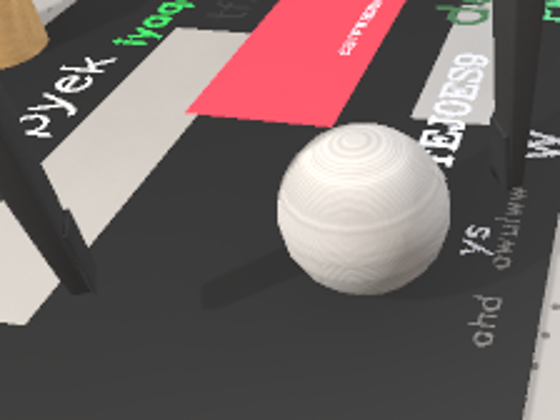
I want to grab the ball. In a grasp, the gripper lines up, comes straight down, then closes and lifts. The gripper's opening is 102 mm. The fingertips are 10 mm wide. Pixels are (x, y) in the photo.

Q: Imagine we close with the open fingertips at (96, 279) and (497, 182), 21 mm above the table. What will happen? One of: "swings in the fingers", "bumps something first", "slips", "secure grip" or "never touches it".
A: secure grip
